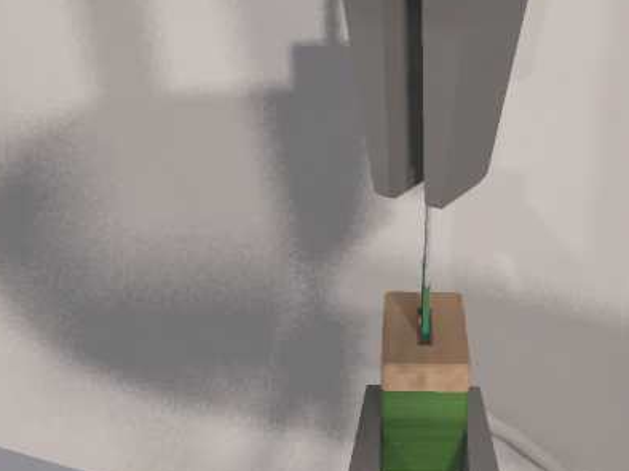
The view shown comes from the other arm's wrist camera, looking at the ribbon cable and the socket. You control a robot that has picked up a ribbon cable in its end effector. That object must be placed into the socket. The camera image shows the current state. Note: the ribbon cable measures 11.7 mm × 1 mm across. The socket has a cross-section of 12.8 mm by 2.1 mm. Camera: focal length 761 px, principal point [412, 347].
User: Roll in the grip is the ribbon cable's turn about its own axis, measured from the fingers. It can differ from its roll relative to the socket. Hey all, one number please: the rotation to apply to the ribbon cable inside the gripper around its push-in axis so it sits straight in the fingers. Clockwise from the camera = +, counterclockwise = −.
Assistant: 29°
